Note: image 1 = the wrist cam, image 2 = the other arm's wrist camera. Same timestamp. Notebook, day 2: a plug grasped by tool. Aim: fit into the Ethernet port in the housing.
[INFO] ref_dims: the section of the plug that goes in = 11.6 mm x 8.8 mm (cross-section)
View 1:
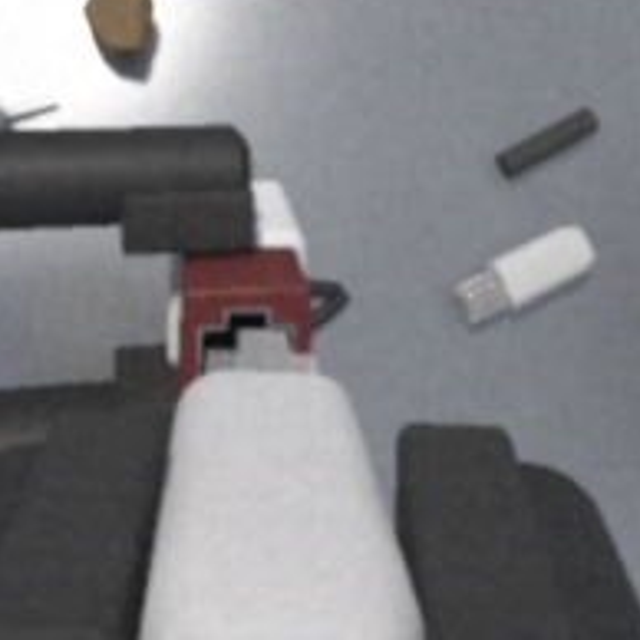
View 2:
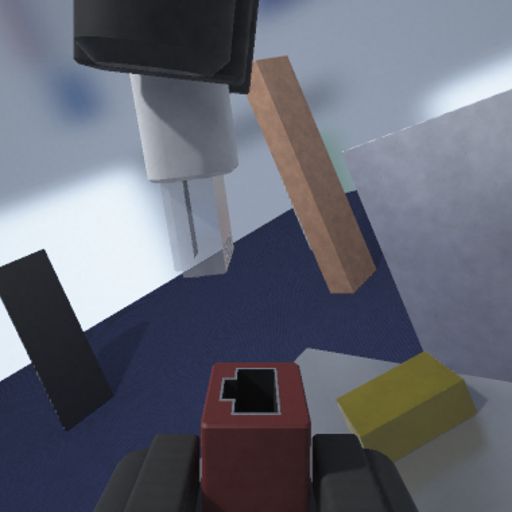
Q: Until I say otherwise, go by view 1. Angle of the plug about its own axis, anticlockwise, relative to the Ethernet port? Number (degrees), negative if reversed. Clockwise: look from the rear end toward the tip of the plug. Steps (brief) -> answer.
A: Across its tip, its midline runs from x=205, y=383 to x=313, y=387
Matched to the Ethernet port, that would run from x=205, y=385 to x=313, y=385
So it's rolled about 2° clockwise
=> -2
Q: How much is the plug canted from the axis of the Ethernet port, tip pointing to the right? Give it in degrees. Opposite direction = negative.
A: 2
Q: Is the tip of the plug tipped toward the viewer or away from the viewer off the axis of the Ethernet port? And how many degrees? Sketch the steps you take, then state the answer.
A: If it were straight, the plug would be seen about 27° from end-on
It's seen about 19° from end-on
Its rear end leans 27 - 19 = 8° toward the viewer, so its tip points away from the viewer
=> away, 8°
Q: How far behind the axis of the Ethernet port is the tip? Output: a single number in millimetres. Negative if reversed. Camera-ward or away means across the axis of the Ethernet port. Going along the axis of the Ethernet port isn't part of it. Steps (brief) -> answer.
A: View 1: tip at x=259, y=385, Ethernet port at x=246, y=356
View 2: tip at x=211, y=262, Ethernet port at x=255, y=389
Let g be the gap along the axis, d the offset away from view 1's camera, and s the offset to the right in view 1
s ≈ 1.1 mm
In view 1 it looks 2.9 mm out along the axis: 0.43 g + 0.9 d - 0.01 s = 2.9
In view 2 it looks 18.4 mm out along the axis: 0.83 g + 0.11 d + 0.54 s = 18.4
Solving: g = 22.4 mm, d = -7.5 mm
=> -7.5
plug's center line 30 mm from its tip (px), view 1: x=271, y=540
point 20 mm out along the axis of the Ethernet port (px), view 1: x=259, y=445
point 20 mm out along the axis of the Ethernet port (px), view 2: x=255, y=276
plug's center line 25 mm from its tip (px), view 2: x=187, y=111
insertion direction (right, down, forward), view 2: [0.00, 1.00, 0.08]
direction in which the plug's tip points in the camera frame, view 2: [0.13, 0.98, 0.14]
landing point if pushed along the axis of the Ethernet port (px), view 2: x=212, y=390
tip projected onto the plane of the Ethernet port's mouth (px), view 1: x=244, y=297
